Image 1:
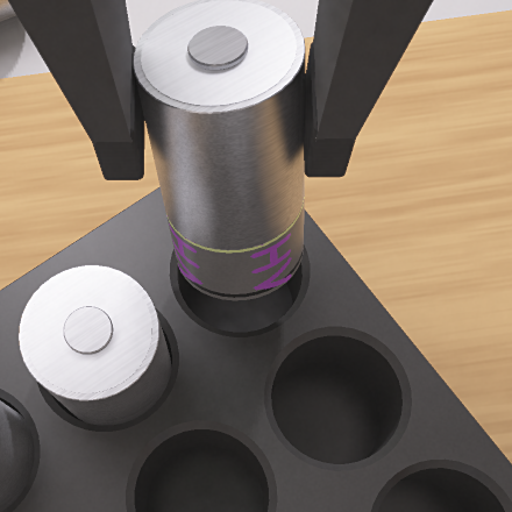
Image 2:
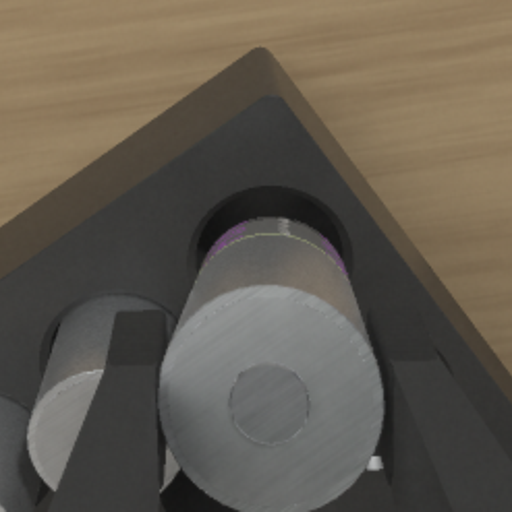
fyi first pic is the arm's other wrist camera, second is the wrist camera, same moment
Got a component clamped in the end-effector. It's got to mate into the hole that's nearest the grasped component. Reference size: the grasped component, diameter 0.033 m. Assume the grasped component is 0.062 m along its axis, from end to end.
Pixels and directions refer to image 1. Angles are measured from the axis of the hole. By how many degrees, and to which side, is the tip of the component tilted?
5° to the right

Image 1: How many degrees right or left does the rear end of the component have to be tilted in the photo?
5° right.

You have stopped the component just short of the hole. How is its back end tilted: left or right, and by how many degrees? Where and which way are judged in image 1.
Left, 5°

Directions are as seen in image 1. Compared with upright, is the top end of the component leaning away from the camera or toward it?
away

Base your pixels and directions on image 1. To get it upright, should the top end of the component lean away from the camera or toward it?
toward

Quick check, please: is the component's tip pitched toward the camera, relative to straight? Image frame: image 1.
Yes
